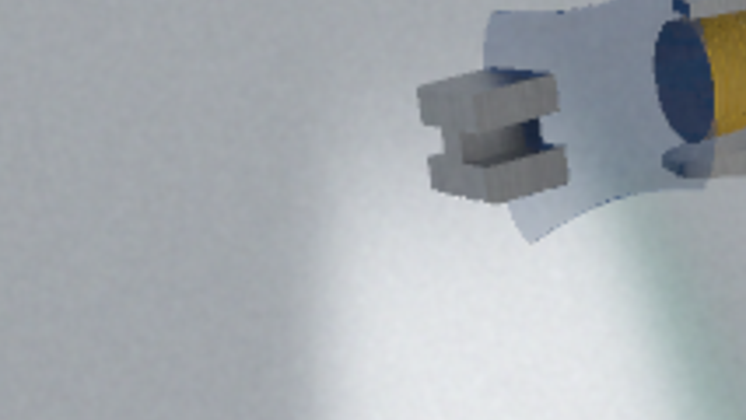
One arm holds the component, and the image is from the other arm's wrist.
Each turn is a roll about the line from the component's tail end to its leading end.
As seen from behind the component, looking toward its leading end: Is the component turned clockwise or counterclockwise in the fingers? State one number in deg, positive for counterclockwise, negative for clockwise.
-16
